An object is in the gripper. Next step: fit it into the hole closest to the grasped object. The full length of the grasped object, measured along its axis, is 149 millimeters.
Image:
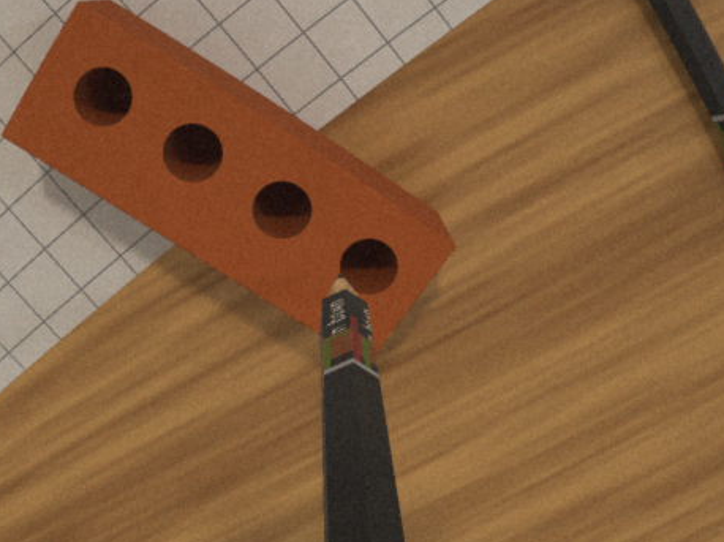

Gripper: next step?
Move the object 7.0 mm right and 1.6 mm away from the camera. Then push it straight in.
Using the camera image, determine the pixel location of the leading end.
(340, 276)
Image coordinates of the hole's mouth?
(368, 266)
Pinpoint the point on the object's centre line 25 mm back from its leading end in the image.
(343, 313)
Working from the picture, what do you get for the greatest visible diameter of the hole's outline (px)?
59
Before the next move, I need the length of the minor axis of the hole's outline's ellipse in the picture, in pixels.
56
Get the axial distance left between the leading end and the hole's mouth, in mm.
8.9
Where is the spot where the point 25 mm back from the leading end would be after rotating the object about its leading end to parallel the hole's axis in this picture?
(343, 313)
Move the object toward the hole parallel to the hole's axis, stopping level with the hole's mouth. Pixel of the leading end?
(339, 264)
